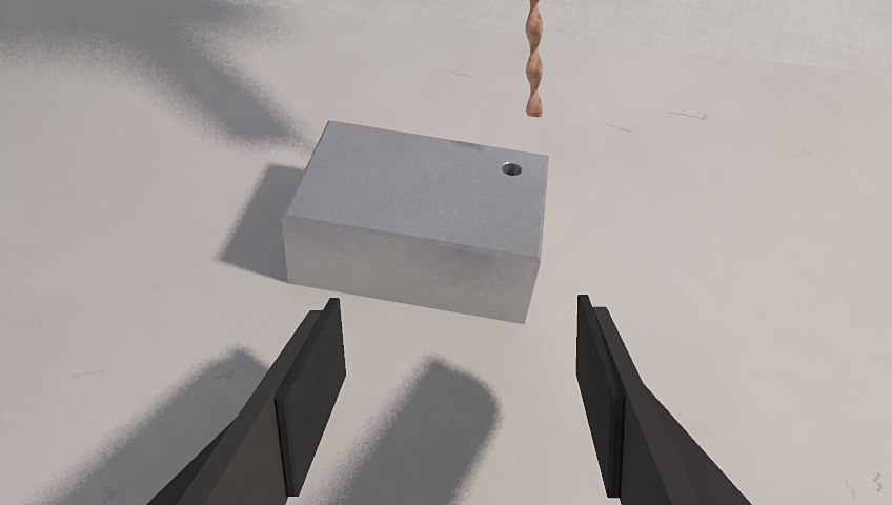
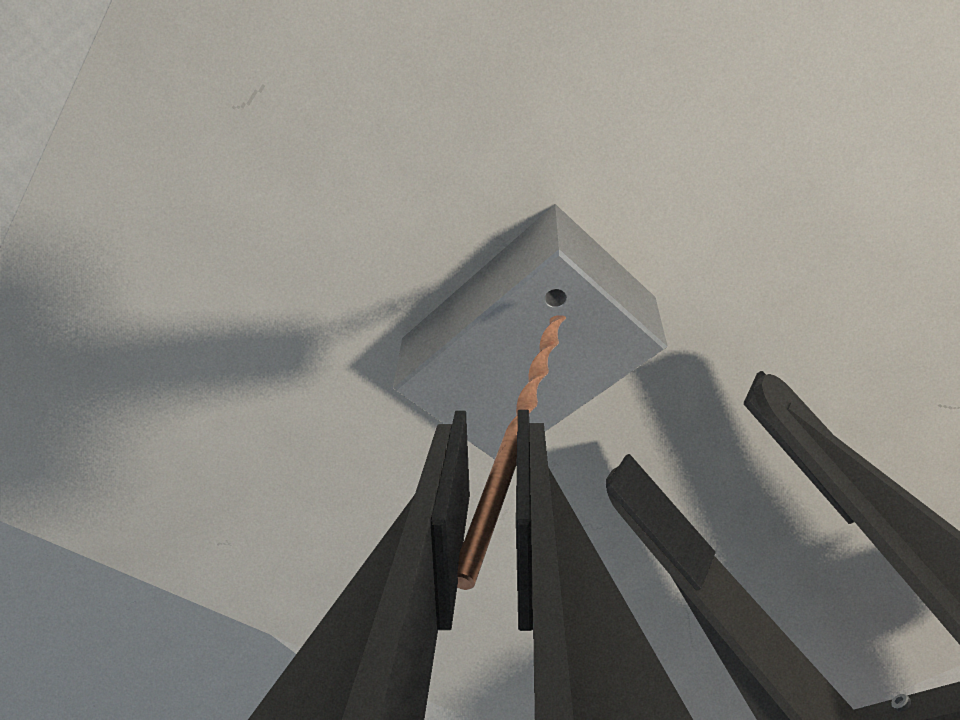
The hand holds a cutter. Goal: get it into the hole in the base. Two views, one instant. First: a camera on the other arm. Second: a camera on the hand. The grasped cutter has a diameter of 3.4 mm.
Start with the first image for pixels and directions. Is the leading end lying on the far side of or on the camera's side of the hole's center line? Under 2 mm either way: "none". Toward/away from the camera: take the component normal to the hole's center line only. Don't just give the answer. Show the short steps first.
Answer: The first image: leading end at (534, 115), hole at (511, 168)
The second image: leading end at (557, 318), hole at (555, 298)
Let g be the gap along the axis, d the offset away from the first image's camera, and s the offset to the right in the first image
s ≈ 2.5 mm
In the first image it looks 12.0 mm out along the axis: 0.79 g + 0.61 d - 0.01 s = 12.0
In the second image it looks 3.9 mm out along the axis: 0.56 g - 0.66 d - 0.5 s = 3.9
Solving: g = 12.8 mm, d = 3.1 mm
=> far side
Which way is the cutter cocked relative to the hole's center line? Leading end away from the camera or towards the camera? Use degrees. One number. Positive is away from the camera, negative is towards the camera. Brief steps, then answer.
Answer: If it were straight, the cutter would be seen about 57° from end-on
It's seen about 66° from end-on
Its rear end leans 66 - 57 = 9° away from the camera, so its leading end points towards the camera
=> -9
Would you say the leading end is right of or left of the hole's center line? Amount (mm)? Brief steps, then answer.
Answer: Leading end at (534, 115), hole at (511, 168)
Gap along the axis ≈ 12.8 mm
Pushed straight in, it lands at (524, 162)
Its miss has a component of 11.2 px right
Scale that way ≈ 4.47 px/mm
Offset = 11.2 / 4.47 = 2.5 mm
=> 2.5 mm right
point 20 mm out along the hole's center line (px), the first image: (526, 91)
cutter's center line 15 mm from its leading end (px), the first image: (534, 45)
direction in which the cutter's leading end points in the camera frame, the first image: [0.07, 0.82, 0.56]
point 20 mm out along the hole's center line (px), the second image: (559, 358)
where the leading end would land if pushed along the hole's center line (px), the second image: (555, 282)
